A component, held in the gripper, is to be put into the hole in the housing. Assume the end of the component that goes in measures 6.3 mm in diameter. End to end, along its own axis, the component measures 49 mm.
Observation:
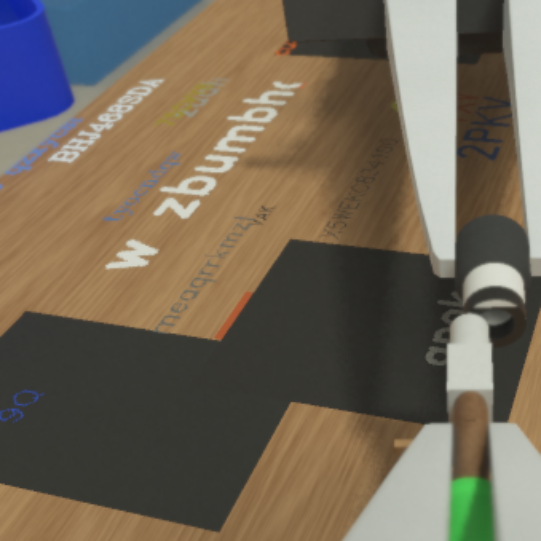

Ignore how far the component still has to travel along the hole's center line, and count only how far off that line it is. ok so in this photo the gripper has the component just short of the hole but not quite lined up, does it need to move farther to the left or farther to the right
farther to the right
